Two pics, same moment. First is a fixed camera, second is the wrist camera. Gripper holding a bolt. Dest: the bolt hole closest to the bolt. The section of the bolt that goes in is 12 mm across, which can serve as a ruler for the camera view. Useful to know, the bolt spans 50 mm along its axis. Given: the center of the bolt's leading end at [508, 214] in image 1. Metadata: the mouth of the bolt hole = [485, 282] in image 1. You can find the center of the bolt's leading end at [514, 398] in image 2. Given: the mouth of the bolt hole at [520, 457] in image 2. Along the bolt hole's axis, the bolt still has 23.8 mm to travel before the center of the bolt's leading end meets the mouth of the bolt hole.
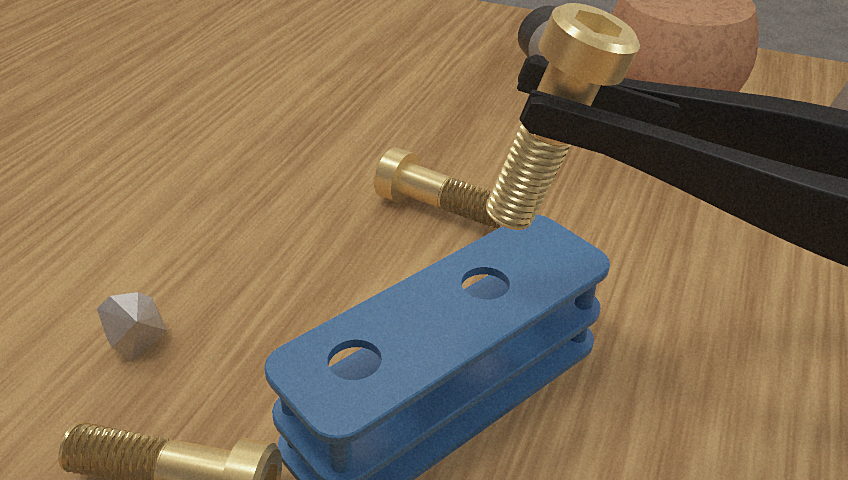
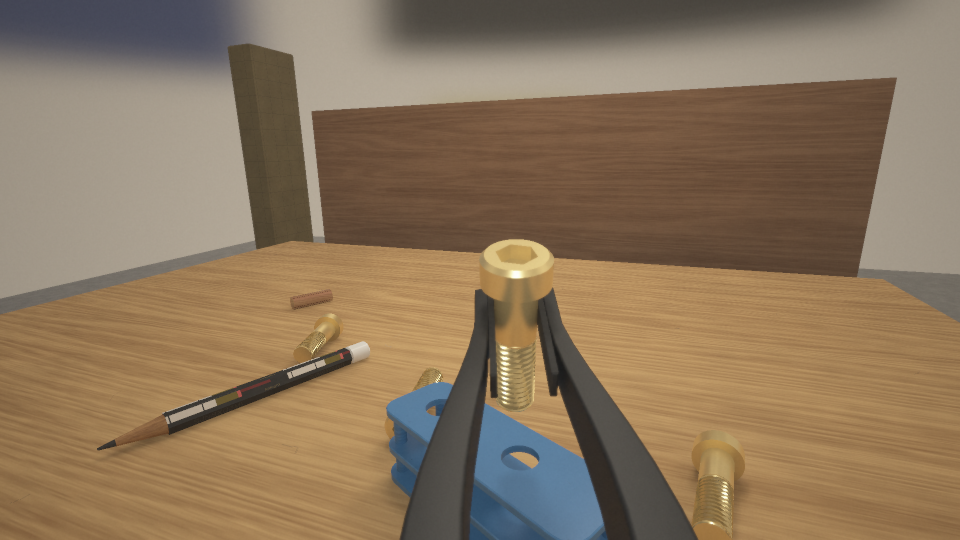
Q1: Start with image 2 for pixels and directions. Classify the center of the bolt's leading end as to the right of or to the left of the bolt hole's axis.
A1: Left

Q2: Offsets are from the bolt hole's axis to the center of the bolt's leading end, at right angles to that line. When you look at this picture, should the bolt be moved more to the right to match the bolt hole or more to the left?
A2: right

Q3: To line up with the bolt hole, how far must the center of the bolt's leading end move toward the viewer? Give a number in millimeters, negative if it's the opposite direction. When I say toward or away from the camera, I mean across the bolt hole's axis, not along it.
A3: -4

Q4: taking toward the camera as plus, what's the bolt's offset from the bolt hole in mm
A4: +4 mm

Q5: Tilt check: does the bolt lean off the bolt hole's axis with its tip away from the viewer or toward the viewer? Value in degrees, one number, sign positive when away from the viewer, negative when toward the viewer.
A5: +16

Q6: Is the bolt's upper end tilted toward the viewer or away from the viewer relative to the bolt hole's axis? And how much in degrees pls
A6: Toward, 16°
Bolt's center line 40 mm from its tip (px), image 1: [578, 67]
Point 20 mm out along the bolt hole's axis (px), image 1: [490, 221]
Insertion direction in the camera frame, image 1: [-0.01, 0.78, 0.62]
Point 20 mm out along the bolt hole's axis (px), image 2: [520, 402]
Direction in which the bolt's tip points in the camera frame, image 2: [0.03, 0.86, 0.51]
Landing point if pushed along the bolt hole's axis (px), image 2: [514, 465]
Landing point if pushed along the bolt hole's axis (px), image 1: [500, 289]

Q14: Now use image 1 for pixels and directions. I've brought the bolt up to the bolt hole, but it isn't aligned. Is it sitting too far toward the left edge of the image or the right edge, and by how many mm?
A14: The right edge, 4 mm

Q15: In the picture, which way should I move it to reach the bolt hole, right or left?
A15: left
